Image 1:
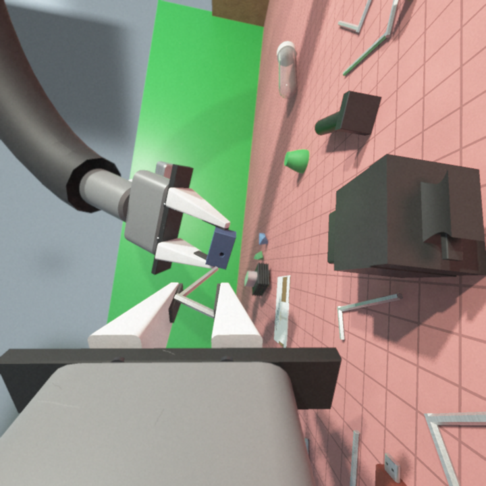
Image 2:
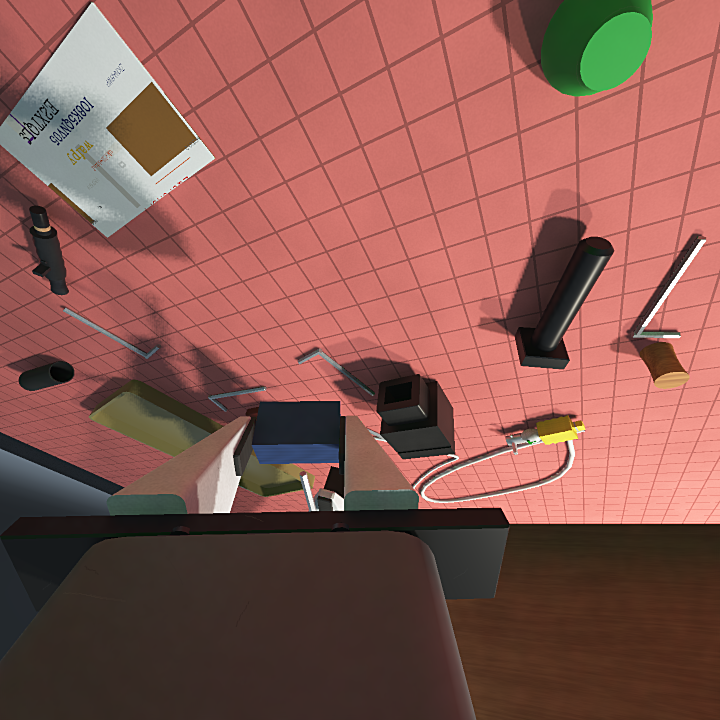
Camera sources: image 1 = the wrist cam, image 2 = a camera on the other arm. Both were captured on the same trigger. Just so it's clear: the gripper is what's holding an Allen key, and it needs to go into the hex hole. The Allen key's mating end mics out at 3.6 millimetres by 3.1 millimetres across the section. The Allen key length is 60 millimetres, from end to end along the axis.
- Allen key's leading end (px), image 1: (216, 268)
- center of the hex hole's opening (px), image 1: (221, 254)
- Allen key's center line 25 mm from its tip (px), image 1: (203, 278)
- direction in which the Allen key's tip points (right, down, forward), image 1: [0.22, -0.15, 0.96]
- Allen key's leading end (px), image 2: (302, 473)
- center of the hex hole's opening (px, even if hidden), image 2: (296, 438)
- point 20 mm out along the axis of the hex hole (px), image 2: (301, 460)
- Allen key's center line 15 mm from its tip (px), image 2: (308, 494)
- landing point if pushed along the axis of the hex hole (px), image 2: (295, 444)
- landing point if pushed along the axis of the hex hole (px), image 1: (218, 253)

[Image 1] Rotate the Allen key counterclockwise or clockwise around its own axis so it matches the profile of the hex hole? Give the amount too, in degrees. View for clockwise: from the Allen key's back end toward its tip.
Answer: Hard to tell from this view: probably between 18° clockwise and 11° counterclockwise. I'd look again from closer, or from another side.

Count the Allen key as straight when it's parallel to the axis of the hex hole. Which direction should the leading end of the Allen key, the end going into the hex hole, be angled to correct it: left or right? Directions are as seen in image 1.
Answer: left

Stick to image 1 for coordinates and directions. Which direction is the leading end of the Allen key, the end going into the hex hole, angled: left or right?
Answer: right

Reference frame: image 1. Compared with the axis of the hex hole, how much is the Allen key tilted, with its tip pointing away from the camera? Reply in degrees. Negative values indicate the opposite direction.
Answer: 9

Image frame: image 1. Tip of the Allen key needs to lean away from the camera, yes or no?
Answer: No

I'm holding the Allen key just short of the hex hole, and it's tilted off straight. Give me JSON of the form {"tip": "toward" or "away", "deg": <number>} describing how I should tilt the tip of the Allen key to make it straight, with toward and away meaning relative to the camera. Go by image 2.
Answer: {"tip": "toward", "deg": 18}

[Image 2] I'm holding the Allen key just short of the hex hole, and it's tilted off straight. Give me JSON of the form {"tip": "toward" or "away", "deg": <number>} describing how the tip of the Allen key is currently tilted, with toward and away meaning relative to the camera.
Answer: {"tip": "away", "deg": 18}
